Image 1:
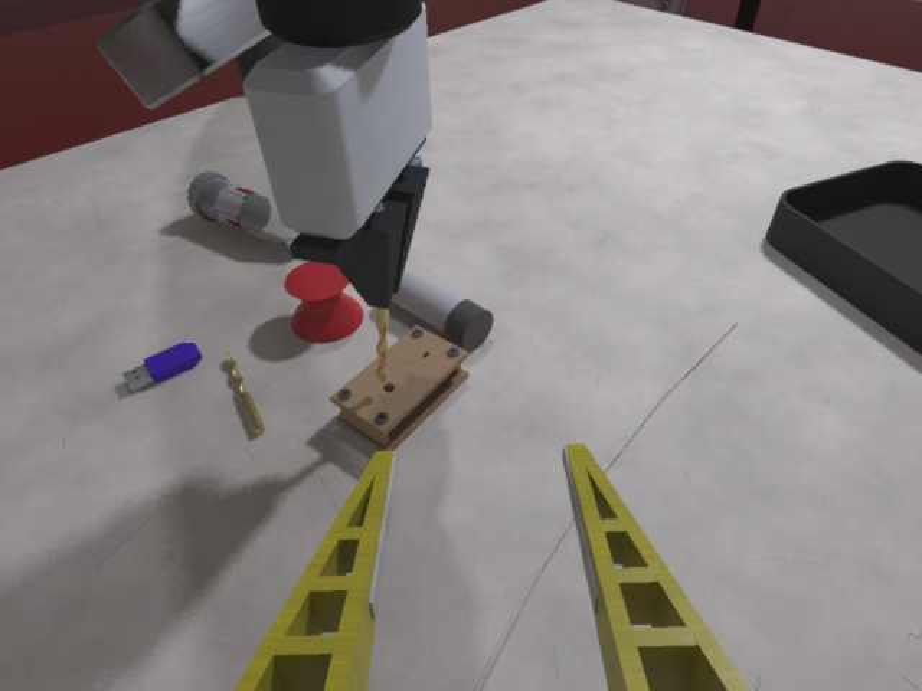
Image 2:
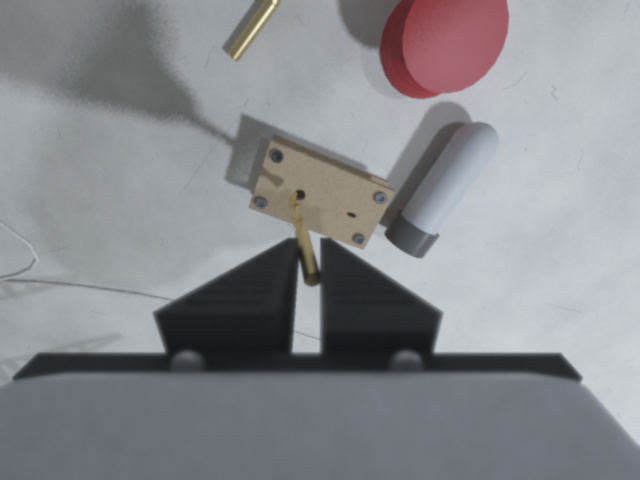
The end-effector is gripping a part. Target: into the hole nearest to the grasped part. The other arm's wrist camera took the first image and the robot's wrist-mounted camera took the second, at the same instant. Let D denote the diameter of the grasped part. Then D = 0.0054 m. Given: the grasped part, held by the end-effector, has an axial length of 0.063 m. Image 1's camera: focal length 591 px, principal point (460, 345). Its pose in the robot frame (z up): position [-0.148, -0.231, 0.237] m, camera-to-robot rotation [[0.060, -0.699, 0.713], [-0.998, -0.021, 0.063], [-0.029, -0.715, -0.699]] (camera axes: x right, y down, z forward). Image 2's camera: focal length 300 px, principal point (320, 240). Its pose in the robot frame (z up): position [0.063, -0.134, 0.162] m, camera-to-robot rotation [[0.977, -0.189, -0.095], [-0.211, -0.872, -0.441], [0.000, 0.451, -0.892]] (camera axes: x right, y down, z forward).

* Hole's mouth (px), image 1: (388, 387)
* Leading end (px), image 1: (381, 379)
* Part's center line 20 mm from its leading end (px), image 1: (381, 346)
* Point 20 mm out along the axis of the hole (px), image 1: (384, 359)
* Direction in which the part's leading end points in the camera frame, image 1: [-0.10, 0.80, 0.59]
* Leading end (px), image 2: (292, 196)
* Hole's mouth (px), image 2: (299, 195)
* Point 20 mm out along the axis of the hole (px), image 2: (296, 209)
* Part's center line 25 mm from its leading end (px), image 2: (298, 221)
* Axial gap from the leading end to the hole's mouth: 8.3 mm
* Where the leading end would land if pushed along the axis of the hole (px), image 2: (294, 191)
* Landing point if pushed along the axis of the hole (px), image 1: (383, 391)

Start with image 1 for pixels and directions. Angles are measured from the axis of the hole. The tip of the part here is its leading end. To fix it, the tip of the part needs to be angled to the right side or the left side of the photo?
It needs to be angled to the right side.

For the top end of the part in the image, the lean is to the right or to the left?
right

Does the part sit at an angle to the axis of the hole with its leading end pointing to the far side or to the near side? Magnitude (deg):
Near side, 6°

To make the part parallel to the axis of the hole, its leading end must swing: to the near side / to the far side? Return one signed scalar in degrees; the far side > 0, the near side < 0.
6

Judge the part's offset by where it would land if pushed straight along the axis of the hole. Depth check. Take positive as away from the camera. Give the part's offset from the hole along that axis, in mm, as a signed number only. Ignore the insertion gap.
-1.4

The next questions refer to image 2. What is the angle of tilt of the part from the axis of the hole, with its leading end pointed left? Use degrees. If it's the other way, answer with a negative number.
11

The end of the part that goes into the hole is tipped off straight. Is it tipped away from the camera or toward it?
toward

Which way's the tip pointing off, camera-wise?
Toward the camera.

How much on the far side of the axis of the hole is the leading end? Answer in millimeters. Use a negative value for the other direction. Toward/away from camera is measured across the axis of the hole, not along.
-1.3

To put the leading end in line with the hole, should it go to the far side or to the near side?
Far side
